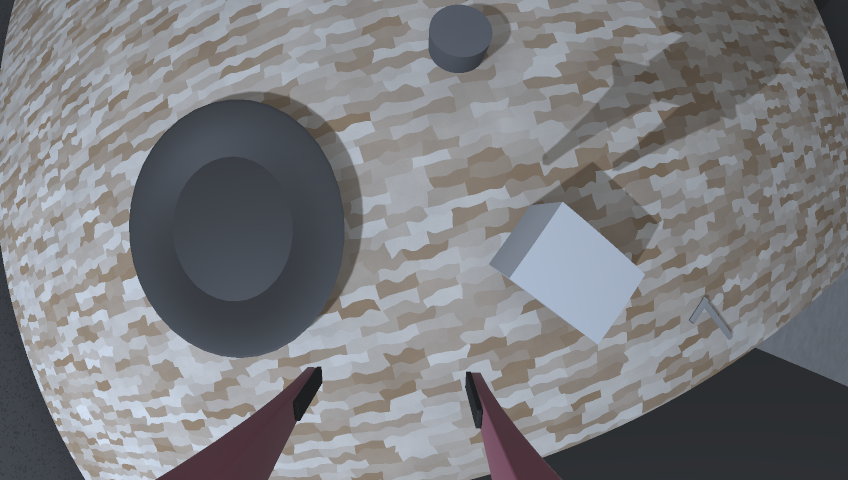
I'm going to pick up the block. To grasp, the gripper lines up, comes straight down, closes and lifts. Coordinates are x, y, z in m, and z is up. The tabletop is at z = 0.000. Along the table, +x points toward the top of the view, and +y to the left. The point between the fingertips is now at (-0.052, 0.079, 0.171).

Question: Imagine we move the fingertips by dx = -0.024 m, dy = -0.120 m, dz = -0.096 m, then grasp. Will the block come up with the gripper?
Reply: No.

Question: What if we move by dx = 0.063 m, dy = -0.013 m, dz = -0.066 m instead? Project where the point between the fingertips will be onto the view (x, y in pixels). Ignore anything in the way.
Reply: (430, 188)

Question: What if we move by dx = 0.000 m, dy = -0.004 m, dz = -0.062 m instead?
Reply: (411, 323)

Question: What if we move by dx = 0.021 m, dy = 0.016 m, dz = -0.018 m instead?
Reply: (348, 300)

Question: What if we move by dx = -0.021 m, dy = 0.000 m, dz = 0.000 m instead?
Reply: (394, 433)

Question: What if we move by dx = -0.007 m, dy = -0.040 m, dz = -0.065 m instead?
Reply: (485, 335)

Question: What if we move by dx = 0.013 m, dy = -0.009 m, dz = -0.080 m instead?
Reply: (421, 289)

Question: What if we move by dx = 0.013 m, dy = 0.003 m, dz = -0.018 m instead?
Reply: (387, 323)

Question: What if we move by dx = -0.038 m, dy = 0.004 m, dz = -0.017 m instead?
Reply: (388, 445)
